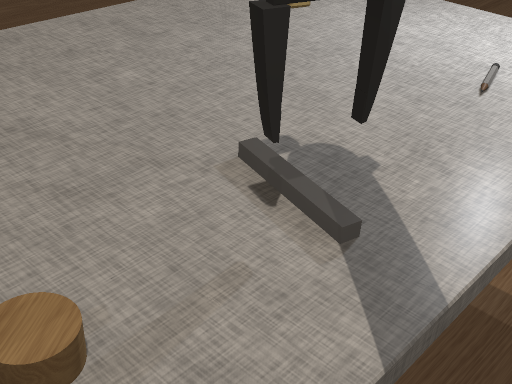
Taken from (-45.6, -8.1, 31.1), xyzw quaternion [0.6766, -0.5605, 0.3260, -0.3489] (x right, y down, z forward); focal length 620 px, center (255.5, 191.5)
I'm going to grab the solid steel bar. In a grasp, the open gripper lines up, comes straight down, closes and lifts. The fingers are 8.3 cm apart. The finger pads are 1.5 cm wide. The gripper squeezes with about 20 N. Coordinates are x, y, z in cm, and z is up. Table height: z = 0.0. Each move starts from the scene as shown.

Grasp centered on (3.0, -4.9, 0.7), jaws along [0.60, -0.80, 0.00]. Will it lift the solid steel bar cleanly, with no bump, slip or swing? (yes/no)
yes

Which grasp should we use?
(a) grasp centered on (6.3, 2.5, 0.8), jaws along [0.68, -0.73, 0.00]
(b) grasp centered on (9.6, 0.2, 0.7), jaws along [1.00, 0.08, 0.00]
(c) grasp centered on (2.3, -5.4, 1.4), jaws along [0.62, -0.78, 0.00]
(c)

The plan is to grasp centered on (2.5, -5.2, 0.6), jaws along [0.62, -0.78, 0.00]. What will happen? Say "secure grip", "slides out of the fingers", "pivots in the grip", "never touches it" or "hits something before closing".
secure grip

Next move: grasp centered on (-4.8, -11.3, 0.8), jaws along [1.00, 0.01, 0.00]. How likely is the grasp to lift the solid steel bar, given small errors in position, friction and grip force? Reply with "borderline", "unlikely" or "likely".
unlikely

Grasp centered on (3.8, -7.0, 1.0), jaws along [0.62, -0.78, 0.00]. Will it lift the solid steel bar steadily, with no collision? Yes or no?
Yes
